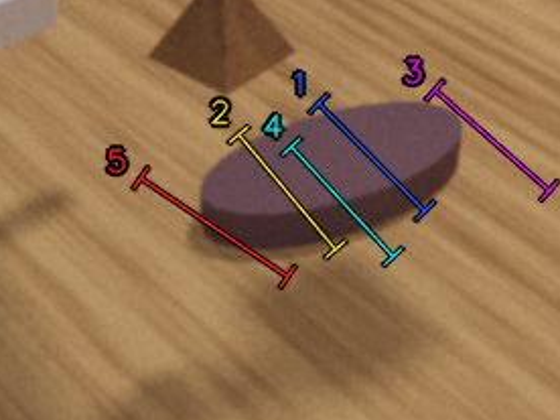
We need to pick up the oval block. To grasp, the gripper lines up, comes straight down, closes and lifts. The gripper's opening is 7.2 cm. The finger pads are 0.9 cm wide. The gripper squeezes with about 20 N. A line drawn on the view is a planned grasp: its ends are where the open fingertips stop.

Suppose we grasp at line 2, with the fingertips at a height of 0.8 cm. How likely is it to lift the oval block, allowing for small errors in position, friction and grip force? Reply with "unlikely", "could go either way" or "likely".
likely
